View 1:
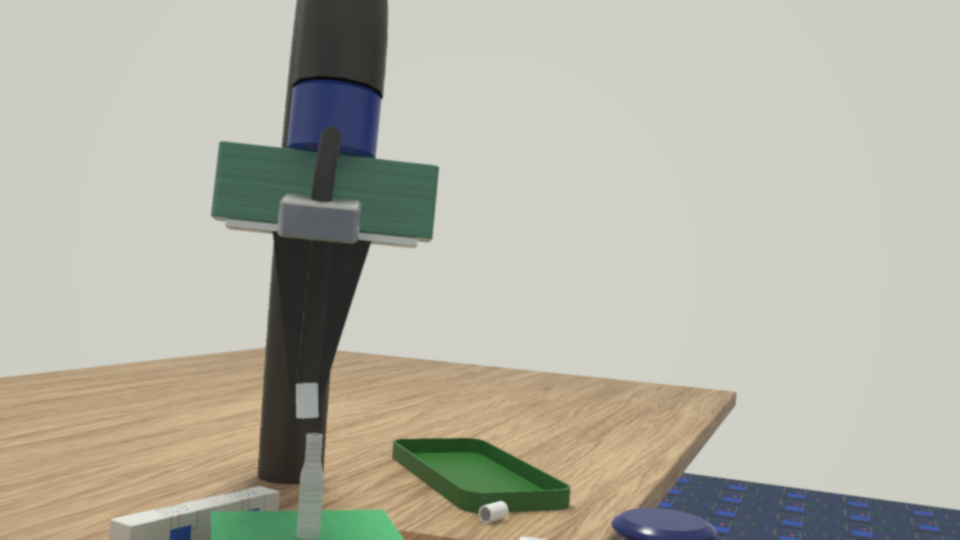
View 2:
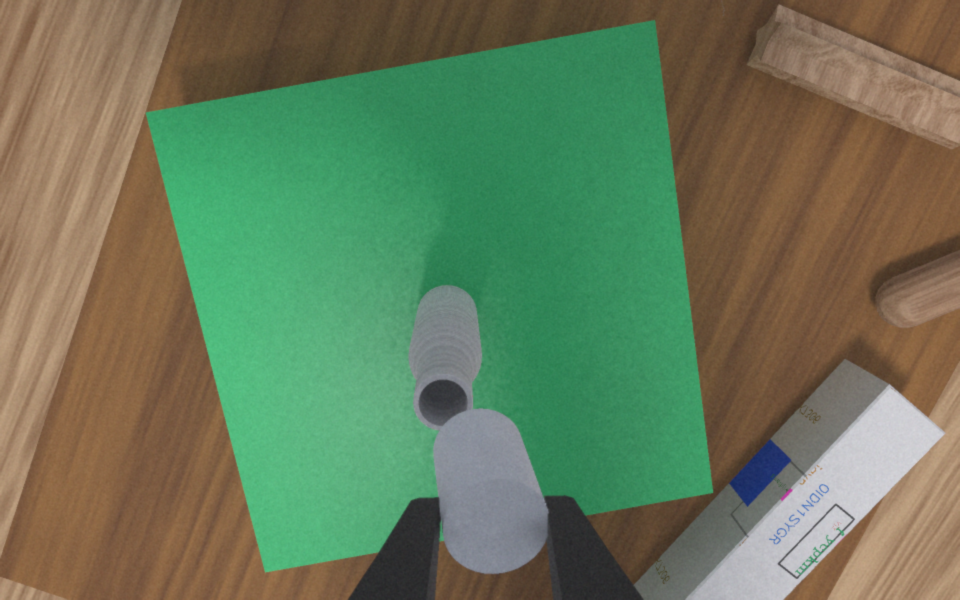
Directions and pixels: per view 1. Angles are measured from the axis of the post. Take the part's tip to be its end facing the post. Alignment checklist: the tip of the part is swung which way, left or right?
right

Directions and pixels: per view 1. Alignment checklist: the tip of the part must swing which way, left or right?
left

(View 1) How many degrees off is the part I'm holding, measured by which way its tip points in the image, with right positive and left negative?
4.5°

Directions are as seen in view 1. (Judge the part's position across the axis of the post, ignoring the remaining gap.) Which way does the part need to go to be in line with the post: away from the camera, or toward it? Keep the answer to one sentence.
It needs to go toward the camera.

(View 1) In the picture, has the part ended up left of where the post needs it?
Yes

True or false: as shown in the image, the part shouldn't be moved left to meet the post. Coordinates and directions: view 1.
True

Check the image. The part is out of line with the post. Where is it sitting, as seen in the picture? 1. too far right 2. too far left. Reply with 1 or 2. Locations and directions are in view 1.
2

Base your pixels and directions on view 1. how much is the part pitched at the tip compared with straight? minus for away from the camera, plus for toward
+4.9°
